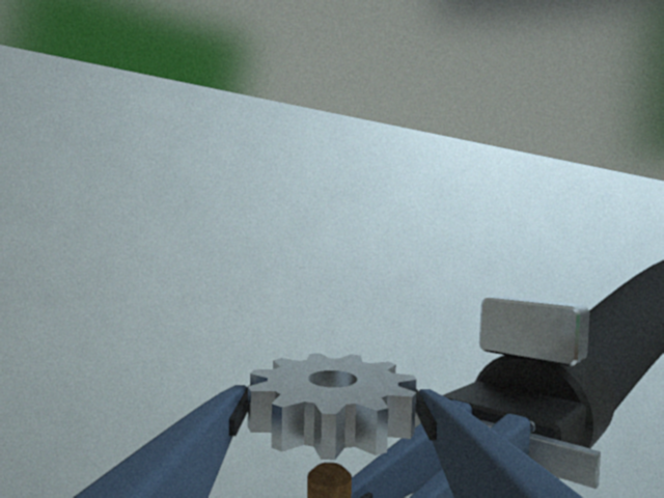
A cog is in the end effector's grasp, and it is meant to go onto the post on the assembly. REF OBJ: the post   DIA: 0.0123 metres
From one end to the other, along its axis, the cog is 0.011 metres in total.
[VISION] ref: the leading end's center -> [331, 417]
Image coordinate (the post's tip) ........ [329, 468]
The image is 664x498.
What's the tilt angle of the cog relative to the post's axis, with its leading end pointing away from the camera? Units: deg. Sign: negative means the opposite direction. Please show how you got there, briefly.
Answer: If it were straight, the cog would be seen about 69° from end-on
It's seen about 66° from end-on
Its back end leans 69 - 66 = 3° closer to the camera, so its leading end points farther from the camera
Final answer: 3
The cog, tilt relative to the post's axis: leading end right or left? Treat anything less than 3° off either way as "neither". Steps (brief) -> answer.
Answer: Leading end at [331, 417]
10 mm back along its center line: [332, 383]
If it were straight, that would be at [332, 382]
The difference has a component of 0.0 px right
At about 3.51 px/mm, that's 0.0 / 3.51 = 0.0 mm
Its back end leans asin(0.0 / 10) = 0° that way
Final answer: neither
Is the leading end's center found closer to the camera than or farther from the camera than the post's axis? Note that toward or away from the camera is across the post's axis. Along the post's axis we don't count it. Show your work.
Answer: Leading end at [331, 417], post at [329, 468]
Gap along the axis ≈ 12.3 mm
Pushed straight on, it lands at [330, 459]
Its miss has a component of 9.5 px farther from the camera
Scale that way ≈ 1.65 px/mm
Offset = 9.5 / 1.65 = 5.8 mm
Final answer: farther
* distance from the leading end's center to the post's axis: 5.8 mm
